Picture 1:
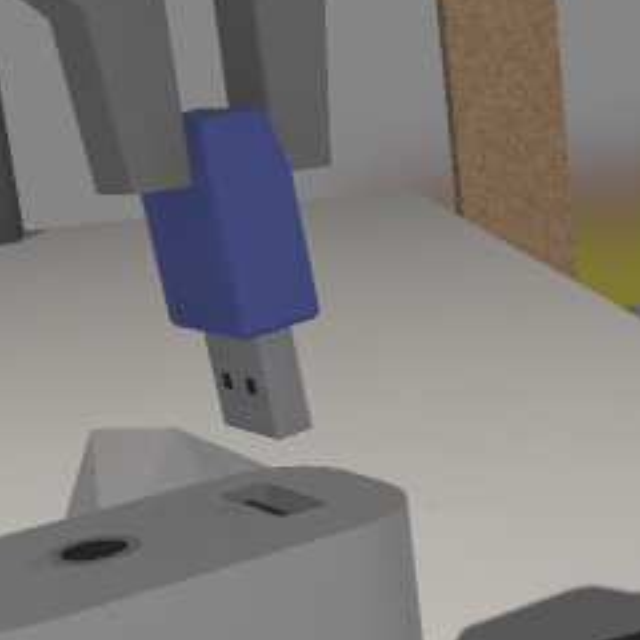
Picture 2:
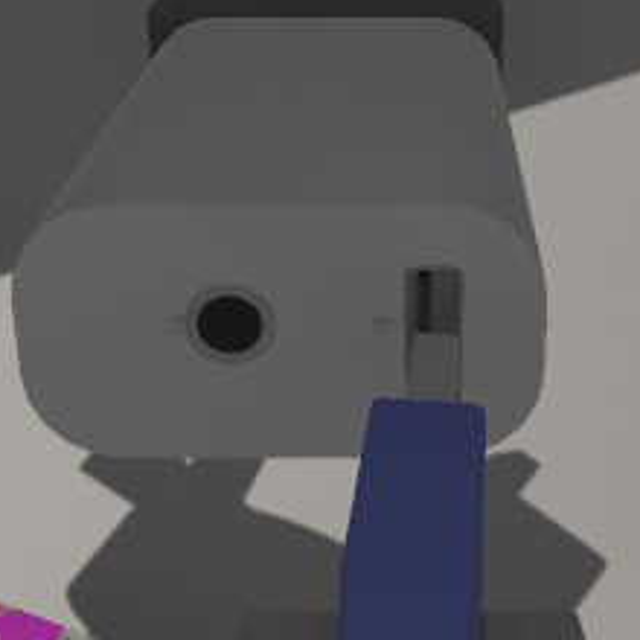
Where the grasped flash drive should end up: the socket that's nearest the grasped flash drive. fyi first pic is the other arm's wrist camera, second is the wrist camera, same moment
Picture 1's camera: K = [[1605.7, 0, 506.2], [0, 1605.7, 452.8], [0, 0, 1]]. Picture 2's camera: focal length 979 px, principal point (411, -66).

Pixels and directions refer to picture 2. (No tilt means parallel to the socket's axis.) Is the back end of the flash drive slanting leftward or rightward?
It slants leftward.
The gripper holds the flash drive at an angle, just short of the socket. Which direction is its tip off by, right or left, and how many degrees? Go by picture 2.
Right, 5 degrees
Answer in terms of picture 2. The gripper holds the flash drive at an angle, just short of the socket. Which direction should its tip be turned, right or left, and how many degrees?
Left, 5 degrees
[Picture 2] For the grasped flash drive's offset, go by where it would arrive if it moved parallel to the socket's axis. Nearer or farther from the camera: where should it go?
nearer
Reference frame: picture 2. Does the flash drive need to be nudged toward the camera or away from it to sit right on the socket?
Toward it
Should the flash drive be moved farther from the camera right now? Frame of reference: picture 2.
No
